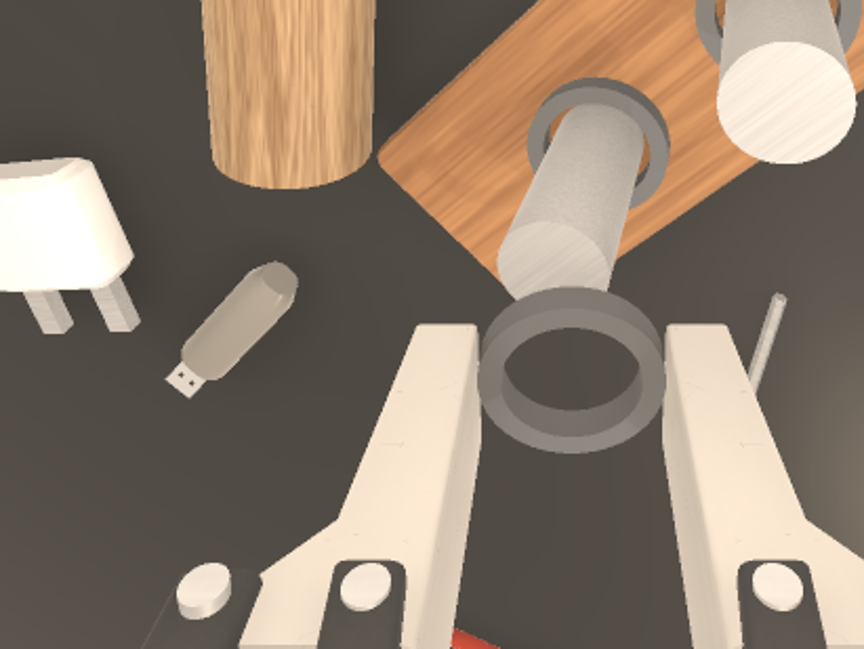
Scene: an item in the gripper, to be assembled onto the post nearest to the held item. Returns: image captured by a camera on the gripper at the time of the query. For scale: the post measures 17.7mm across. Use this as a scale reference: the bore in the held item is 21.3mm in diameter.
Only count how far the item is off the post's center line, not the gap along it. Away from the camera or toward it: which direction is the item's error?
Away from the camera.
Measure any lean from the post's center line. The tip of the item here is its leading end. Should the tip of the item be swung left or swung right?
It should be swung right.
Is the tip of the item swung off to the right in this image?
No.
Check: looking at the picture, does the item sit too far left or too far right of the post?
Too far right
